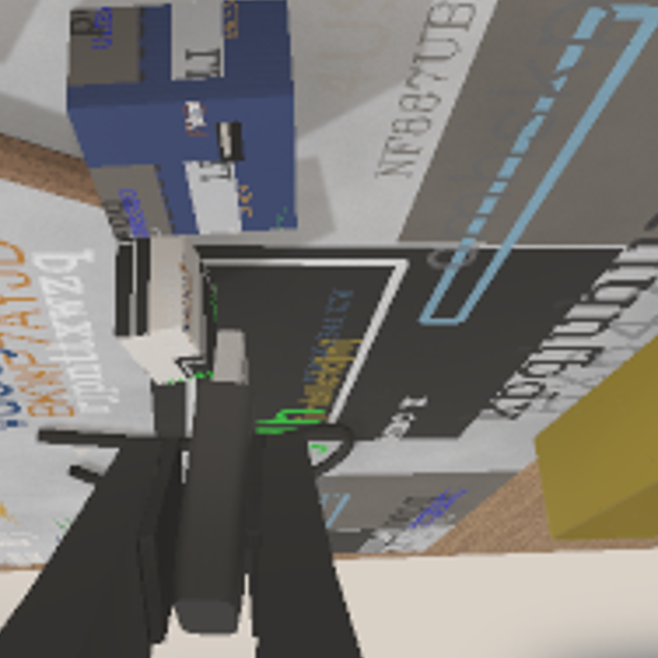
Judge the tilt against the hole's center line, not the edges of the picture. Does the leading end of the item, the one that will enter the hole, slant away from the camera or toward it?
away
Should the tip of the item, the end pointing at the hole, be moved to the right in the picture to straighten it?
No
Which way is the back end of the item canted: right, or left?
It's canted left.
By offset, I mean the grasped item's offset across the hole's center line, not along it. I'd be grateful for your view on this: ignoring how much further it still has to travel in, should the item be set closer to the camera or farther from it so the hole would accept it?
closer
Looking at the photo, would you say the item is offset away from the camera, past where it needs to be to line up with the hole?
Yes
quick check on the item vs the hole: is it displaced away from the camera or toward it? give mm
away from the camera, 3.9 mm
